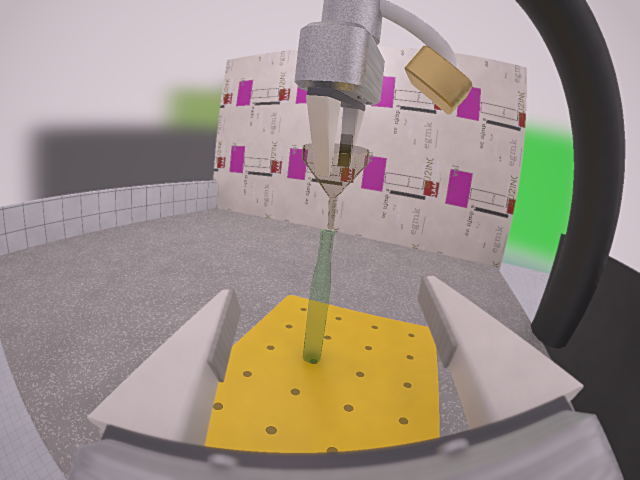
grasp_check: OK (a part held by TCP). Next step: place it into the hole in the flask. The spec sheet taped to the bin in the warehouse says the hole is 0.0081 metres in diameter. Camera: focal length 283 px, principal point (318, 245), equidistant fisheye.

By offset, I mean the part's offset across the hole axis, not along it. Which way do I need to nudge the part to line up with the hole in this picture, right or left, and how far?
Left, 2.0 mm
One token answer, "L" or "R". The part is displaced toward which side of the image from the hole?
R
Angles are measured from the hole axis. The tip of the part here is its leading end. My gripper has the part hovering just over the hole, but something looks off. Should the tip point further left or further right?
Further left.
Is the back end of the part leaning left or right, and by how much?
Left, 3°
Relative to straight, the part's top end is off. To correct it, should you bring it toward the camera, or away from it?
away
